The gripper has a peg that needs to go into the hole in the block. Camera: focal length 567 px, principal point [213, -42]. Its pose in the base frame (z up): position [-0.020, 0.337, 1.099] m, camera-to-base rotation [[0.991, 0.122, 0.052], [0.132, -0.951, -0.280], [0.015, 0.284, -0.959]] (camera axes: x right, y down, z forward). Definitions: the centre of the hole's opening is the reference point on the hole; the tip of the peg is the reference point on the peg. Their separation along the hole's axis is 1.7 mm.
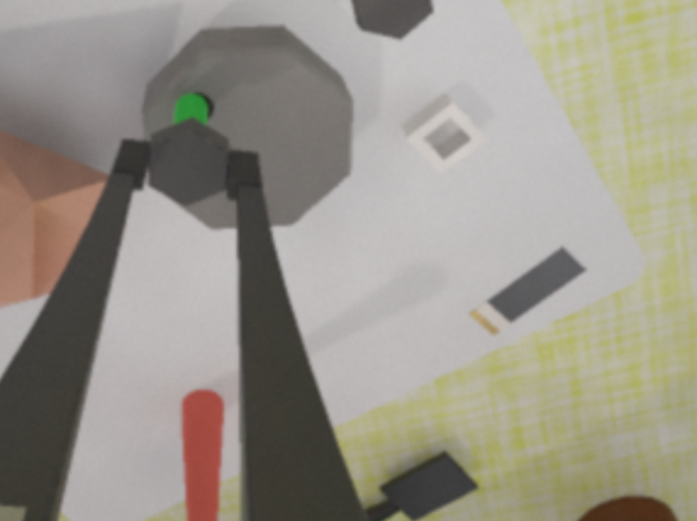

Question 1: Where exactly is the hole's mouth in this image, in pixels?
[197, 108]
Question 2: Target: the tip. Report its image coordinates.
[191, 107]
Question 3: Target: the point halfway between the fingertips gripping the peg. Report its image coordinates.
[189, 154]
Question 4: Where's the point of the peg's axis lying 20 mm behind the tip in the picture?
[189, 141]
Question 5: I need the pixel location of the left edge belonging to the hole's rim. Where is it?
[179, 107]
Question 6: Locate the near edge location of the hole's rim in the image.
[197, 92]
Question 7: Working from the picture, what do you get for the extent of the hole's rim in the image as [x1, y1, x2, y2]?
[179, 92, 214, 123]
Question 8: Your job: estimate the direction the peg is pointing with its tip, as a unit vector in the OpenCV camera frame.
[-0.02, -0.28, 0.96]
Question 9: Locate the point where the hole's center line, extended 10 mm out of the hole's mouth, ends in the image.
[196, 124]
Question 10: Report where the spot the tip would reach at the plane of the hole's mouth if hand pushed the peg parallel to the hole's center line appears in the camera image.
[191, 105]
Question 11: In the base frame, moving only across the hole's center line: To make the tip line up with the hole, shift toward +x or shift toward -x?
+x
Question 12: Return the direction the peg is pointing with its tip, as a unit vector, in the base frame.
[0.00, 0.00, -1.00]
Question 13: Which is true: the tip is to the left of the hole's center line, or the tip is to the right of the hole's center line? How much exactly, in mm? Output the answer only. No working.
2.2 mm left
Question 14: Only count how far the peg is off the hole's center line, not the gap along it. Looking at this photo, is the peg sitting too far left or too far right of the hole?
It's sitting too far left.
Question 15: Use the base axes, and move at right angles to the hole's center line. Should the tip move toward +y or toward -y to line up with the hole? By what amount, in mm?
1.0 mm -y
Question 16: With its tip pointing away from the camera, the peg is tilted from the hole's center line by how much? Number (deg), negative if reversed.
0.0
